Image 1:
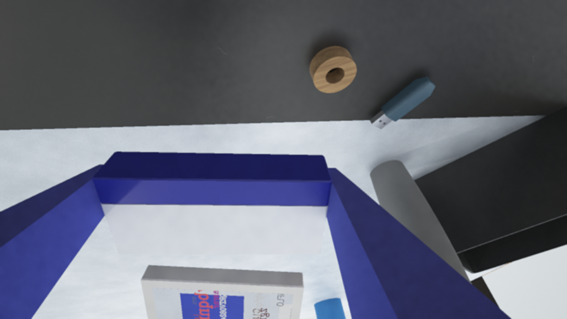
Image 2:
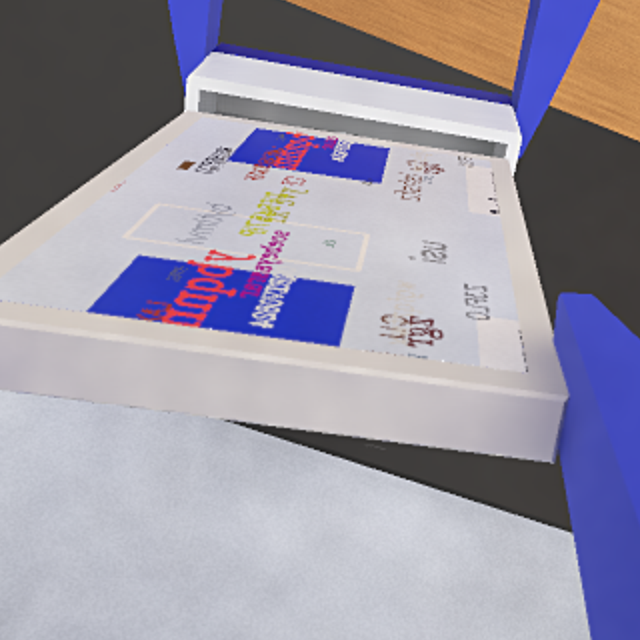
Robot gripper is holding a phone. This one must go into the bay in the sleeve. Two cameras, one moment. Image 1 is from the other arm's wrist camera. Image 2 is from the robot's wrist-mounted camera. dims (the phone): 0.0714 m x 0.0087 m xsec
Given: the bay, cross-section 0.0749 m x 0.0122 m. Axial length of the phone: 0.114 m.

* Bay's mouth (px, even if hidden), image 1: [223, 237]
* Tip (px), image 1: [224, 275]
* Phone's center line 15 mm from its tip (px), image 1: [224, 298]
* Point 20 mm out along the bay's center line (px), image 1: [226, 268]
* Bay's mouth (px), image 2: [352, 141]
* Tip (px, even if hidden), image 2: [347, 153]
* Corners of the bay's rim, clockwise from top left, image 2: [199, 89], [508, 143], [497, 190], [195, 138]
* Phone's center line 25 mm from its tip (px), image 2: [335, 182]
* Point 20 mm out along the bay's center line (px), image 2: [346, 168]
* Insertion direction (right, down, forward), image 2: [-0.03, -0.42, 0.91]
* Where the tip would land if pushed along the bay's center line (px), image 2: [353, 127]
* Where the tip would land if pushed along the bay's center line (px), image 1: [221, 243]
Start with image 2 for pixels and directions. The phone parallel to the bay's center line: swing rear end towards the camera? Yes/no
No
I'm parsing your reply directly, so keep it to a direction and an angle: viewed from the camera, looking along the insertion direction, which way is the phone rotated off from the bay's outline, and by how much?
counterclockwise 2°
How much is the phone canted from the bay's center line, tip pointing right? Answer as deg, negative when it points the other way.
+2
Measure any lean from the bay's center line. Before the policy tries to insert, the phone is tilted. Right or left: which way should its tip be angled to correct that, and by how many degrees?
Left, 2 degrees
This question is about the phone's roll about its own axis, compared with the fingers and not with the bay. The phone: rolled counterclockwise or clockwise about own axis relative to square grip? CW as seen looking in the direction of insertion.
Clockwise
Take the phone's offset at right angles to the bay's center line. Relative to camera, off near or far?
Near
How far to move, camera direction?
3 mm away from the camera.
